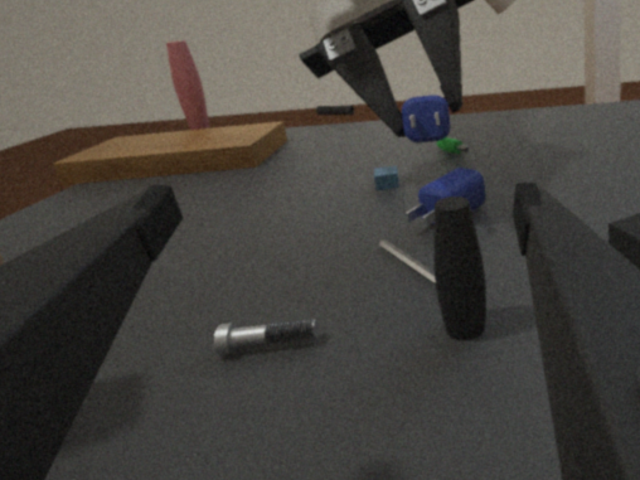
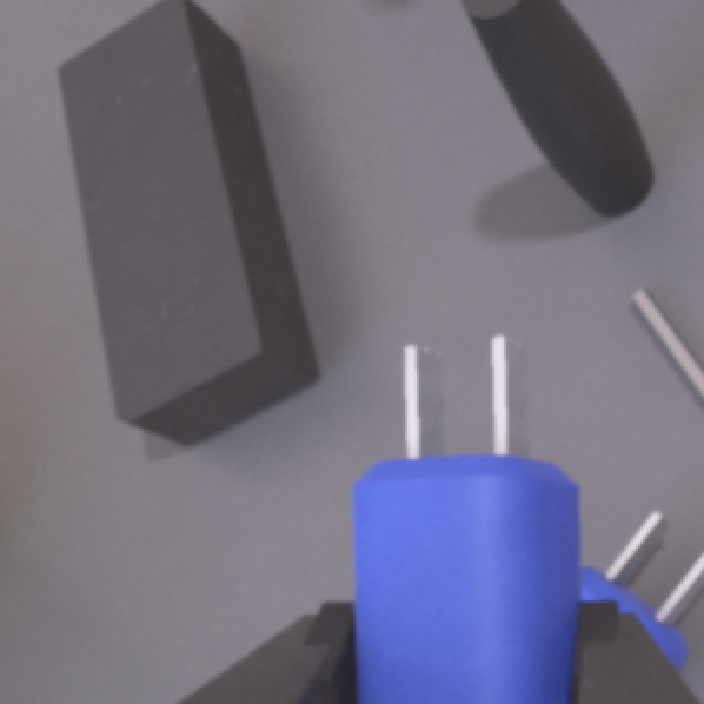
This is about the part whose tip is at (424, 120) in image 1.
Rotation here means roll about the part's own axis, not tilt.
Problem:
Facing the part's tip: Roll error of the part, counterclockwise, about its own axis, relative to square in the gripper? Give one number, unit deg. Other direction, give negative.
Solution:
-20
